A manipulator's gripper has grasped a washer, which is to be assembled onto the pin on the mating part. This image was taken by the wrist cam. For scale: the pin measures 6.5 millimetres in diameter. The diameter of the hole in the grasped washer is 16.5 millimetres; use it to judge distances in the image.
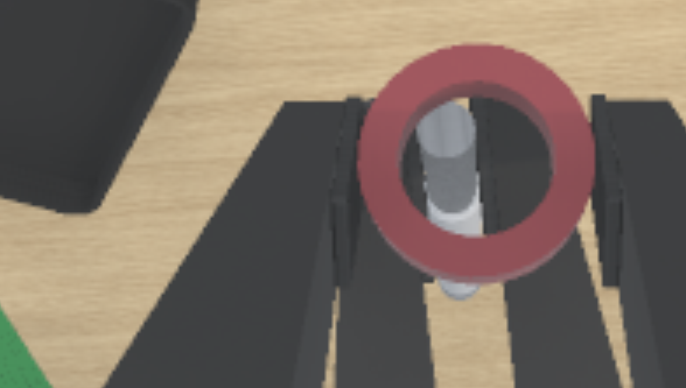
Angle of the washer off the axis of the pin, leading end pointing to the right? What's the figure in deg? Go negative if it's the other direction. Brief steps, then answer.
Leading end at [476, 170]
10 mm back along its center line: [476, 150]
If it were straight, that would be at [476, 150]
The difference has a component of 0.0 px to the left
At about 9.8 px/mm, that's 0.0 / 9.8 = 0.0 mm
Its rear end leans asin(0.0 / 10) = 0° that way
Answer: 0
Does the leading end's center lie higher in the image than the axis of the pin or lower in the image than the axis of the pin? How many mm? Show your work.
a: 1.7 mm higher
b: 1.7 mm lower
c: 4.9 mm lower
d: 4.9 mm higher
Leading end at [476, 170], pin at [446, 129]
Gap along the axis ≈ 1.6 mm
Pushed straight on, it lands at [476, 173]
Its miss has a component of 43.7 px toward the bottom of the picture
Scale that way ≈ 8.87 px/mm
Offset = 43.7 / 8.87 = 4.9 mm
Answer: c
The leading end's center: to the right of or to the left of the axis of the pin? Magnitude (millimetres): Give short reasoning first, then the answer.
Leading end at [476, 170], pin at [446, 129]
Gap along the axis ≈ 1.6 mm
Pushed straight on, it lands at [476, 173]
Its miss has a component of 30.3 px to the right
Scale that way ≈ 9.05 px/mm
Offset = 30.3 / 9.05 = 3.3 mm
Answer: right, 3.3 mm
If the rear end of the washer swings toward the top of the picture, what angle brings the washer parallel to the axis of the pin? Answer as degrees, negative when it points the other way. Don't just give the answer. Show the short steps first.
Leading end at [476, 170]
10 mm back along its center line: [476, 150]
If it were straight, that would be at [476, 150]
The difference has a component of 0.1 px toward the top of the picture
At about 9.6 px/mm, that's 0.1 / 9.6 = 0.0 mm
Its rear end leans asin(0.0 / 10) = 0° that way
Answer: 0
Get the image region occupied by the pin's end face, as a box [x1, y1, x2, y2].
[416, 101, 475, 158]
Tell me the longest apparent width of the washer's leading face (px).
228 px
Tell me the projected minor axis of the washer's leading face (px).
223 px
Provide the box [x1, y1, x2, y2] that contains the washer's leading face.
[362, 60, 590, 284]
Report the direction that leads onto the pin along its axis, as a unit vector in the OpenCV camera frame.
[0.01, 0.29, 0.96]
